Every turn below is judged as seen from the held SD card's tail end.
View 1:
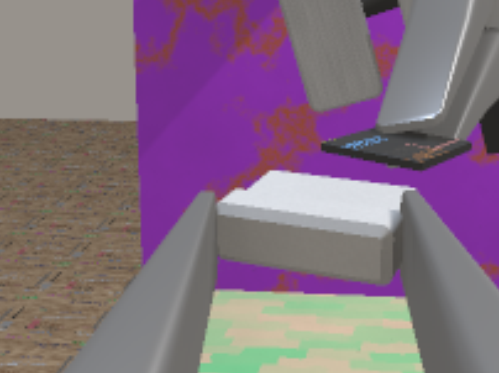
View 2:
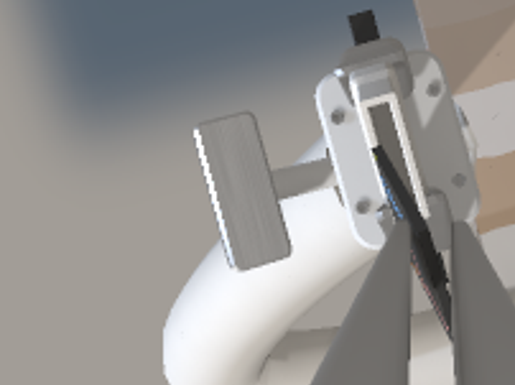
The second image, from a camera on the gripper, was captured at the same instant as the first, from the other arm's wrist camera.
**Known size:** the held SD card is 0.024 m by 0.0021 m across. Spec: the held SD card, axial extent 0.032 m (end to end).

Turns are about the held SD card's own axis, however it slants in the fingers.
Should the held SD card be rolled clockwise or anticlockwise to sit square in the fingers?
Clockwise
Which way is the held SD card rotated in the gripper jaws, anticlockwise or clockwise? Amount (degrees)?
Anticlockwise, 15 deg
